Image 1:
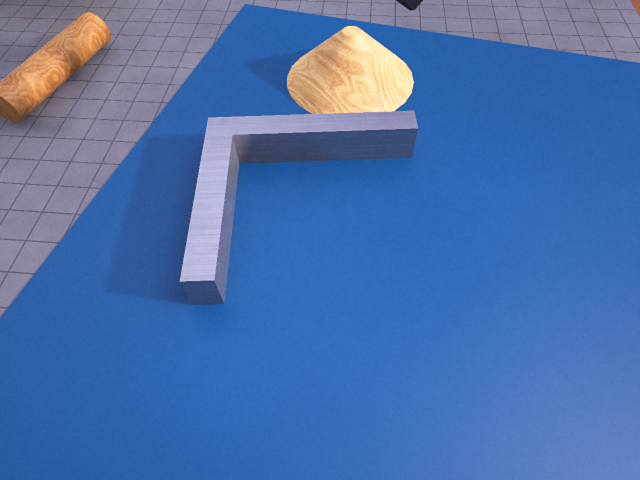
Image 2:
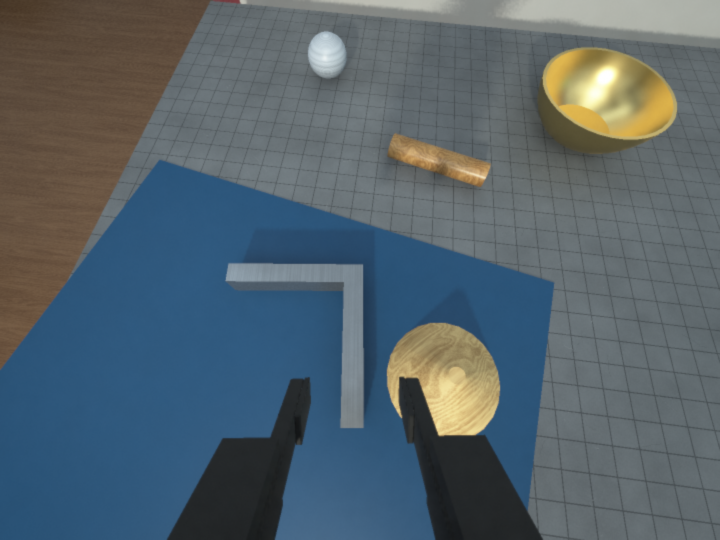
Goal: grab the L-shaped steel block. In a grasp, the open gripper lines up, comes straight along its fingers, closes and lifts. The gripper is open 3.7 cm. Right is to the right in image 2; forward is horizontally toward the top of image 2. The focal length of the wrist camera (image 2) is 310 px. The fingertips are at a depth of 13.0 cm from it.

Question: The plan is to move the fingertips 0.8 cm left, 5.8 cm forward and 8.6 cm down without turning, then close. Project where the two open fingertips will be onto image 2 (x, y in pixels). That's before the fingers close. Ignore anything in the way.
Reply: (319, 307) and (369, 307)

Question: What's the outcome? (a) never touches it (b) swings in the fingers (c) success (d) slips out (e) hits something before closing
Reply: c
